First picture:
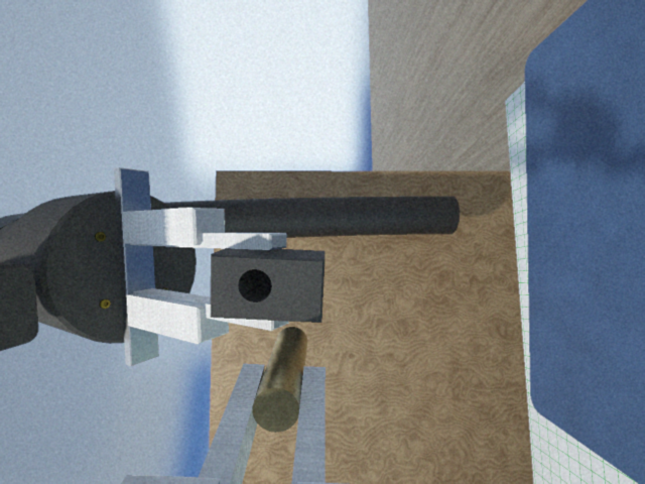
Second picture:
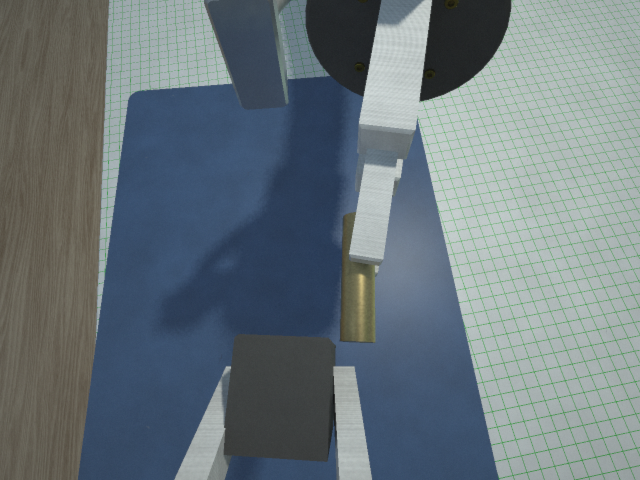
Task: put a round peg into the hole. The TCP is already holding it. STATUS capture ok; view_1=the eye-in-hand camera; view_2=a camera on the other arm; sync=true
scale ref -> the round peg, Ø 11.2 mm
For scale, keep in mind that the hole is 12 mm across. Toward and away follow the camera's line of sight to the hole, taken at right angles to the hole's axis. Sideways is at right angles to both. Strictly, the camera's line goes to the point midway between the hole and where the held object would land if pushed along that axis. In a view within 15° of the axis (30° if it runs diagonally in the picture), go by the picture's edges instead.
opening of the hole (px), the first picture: (255, 285)
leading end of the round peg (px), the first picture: (292, 341)
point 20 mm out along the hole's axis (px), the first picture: (241, 301)
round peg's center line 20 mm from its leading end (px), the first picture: (286, 367)
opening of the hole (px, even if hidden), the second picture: (288, 338)
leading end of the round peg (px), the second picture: (357, 342)
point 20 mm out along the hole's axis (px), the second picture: (293, 269)
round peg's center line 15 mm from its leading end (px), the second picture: (357, 294)
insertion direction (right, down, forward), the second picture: [-0.04, 0.95, -0.30]
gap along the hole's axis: 0 mm
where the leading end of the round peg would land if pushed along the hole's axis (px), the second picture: (357, 343)
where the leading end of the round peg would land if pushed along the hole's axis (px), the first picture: (292, 341)
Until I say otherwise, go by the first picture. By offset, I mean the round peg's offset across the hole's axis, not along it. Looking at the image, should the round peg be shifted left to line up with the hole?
Yes
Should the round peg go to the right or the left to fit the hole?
It should go to the left.
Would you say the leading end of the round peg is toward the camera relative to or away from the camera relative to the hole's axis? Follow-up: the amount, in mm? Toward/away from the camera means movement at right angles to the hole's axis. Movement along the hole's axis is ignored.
13 mm away
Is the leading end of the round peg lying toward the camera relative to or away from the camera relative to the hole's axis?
away
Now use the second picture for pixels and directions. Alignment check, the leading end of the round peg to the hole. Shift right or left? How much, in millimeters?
20 mm left
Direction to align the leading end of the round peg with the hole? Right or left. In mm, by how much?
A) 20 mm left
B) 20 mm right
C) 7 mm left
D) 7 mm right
A
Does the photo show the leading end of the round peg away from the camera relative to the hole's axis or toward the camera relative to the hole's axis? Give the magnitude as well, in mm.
13 mm away
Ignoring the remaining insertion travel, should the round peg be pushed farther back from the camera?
No.
